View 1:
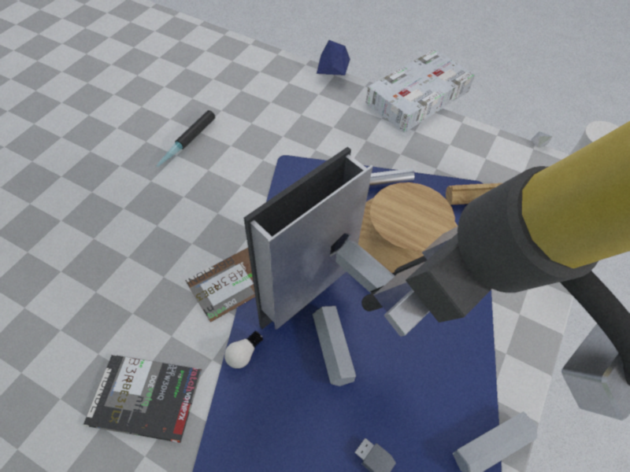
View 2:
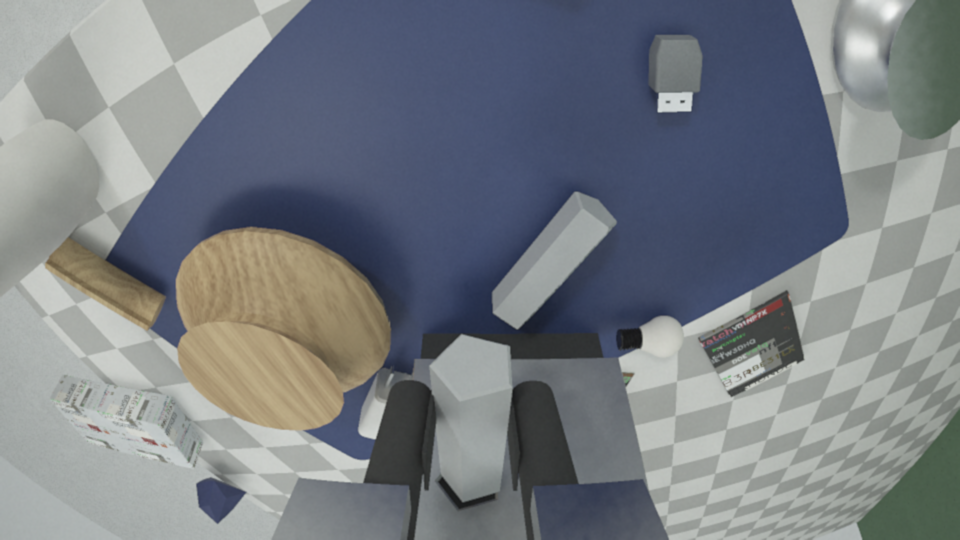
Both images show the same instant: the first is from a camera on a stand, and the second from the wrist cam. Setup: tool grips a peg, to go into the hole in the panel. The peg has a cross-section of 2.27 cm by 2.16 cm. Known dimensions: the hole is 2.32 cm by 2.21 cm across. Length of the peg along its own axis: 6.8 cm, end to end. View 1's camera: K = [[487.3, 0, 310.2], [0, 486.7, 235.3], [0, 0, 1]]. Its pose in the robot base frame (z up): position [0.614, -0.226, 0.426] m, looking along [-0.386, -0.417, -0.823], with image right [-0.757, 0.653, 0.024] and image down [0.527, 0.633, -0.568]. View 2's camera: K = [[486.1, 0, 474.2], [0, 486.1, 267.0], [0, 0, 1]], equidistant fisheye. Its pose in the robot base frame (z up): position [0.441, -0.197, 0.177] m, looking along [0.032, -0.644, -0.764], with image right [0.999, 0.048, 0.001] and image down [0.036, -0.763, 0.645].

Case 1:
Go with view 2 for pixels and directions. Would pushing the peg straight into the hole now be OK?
No. Shift the peg 1.4 mm to the left. Then guide it straight in.
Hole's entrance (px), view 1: [339, 244]
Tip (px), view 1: [344, 249]
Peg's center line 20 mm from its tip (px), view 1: [362, 265]
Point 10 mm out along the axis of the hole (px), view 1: [348, 251]
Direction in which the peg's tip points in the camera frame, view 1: [-0.68, -0.61, 0.40]
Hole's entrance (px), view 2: [469, 481]
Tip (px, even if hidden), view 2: [473, 475]
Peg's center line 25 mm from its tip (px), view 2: [473, 443]
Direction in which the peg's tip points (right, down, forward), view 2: [-0.01, 0.76, 0.64]
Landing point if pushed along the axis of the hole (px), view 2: [473, 482]
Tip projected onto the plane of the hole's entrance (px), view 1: [338, 244]
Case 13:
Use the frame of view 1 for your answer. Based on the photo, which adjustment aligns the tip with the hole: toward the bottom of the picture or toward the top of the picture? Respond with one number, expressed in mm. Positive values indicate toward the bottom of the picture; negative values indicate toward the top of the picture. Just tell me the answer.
-1.1
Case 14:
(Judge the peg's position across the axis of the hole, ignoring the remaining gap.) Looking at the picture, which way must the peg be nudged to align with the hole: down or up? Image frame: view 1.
Up
